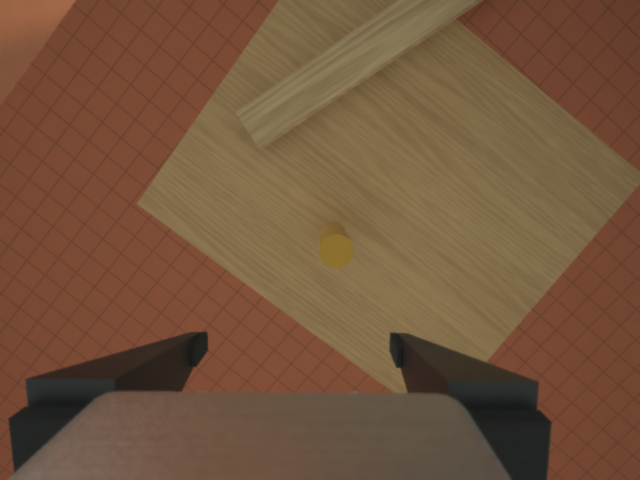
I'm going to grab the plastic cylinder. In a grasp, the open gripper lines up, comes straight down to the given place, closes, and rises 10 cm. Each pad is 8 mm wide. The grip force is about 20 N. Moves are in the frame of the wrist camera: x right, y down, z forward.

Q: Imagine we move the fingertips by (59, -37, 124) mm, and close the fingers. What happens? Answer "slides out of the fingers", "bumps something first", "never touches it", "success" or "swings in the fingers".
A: bumps something first
